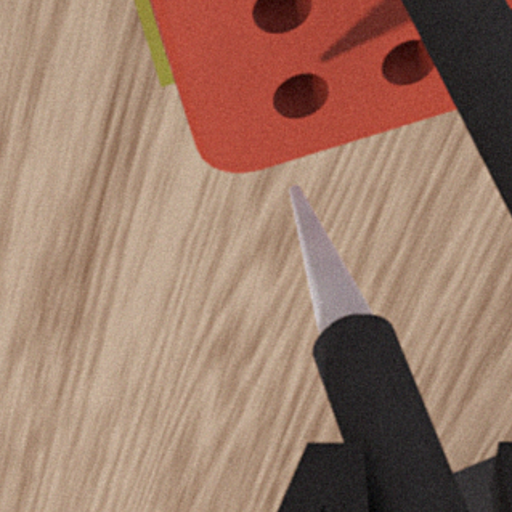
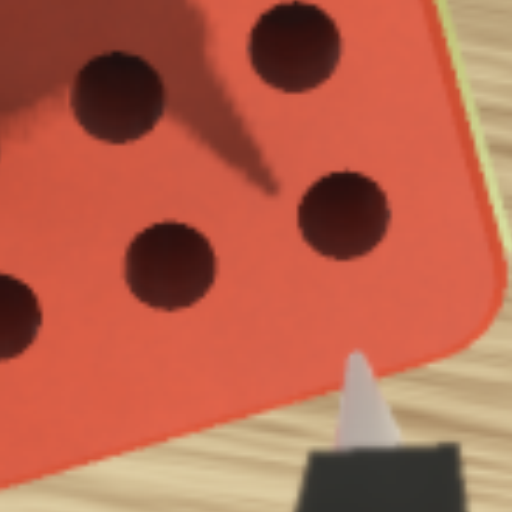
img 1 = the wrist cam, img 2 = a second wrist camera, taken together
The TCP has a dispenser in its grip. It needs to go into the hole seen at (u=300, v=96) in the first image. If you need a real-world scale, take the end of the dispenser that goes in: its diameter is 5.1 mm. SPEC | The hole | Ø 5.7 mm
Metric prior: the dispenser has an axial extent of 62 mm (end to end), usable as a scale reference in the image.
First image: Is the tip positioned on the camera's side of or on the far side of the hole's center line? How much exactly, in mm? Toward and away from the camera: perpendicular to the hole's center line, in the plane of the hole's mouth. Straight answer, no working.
Camera's side, 1.5 mm
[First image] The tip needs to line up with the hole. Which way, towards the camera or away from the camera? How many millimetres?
Away, 1.5 mm
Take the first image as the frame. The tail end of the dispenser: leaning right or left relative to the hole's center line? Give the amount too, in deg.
0 degrees
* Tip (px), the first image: (294, 189)
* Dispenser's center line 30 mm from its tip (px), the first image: (392, 444)
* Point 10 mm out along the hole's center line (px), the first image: (328, 164)
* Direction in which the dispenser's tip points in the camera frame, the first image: [-0.23, -0.70, 0.67]
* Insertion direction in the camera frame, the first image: [-0.23, -0.71, 0.67]
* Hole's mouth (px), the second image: (344, 215)
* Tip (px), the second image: (356, 360)
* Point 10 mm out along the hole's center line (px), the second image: (353, 272)
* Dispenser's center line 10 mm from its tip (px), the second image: (367, 439)
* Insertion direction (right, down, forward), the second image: [-0.09, -0.15, 0.98]
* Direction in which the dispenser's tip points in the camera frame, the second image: [-0.08, -0.15, 0.99]
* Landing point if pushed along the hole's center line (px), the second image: (343, 278)
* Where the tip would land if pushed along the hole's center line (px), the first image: (261, 99)
